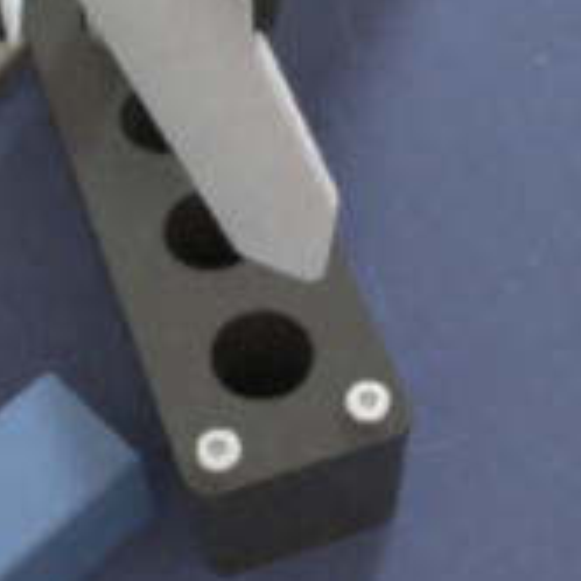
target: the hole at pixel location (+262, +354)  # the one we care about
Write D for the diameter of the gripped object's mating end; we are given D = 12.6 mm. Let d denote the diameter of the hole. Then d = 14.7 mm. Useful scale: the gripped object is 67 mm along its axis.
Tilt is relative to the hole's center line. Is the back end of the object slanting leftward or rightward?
It slants leftward.
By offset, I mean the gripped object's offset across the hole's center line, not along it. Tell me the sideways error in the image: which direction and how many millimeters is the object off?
Right, 6.8 mm
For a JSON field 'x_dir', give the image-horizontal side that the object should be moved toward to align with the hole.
left
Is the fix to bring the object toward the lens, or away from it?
Away from the lens, 5.9 mm.
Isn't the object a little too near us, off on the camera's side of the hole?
Yes
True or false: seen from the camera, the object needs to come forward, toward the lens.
False
